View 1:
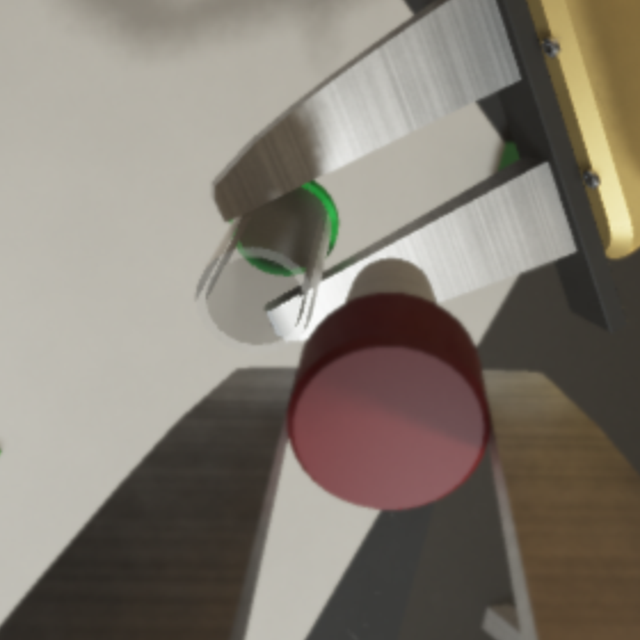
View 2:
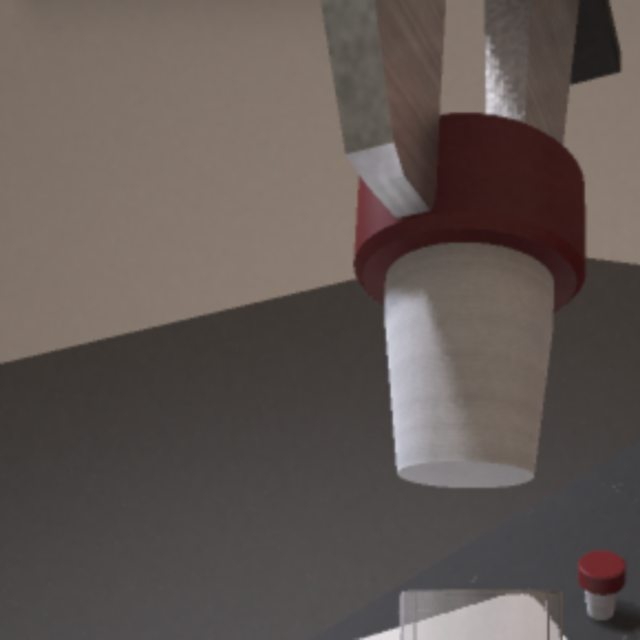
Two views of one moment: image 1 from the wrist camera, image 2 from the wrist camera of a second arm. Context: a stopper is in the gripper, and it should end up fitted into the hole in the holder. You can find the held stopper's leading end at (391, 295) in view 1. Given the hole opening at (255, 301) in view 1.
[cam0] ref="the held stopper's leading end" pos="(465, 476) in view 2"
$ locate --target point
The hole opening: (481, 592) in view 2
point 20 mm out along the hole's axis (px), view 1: (229, 367)
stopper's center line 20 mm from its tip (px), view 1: (389, 366)
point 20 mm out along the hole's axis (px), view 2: (482, 450)
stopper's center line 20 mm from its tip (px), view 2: (470, 294)
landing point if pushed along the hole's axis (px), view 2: (464, 584)
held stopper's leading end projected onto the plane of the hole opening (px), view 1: (391, 265)
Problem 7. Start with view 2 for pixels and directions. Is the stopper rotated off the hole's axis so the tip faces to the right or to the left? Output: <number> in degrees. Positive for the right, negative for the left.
-1
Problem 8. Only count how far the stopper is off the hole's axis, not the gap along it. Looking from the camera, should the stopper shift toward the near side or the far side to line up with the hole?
Far side
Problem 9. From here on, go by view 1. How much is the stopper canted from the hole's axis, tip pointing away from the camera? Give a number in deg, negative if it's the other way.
+1
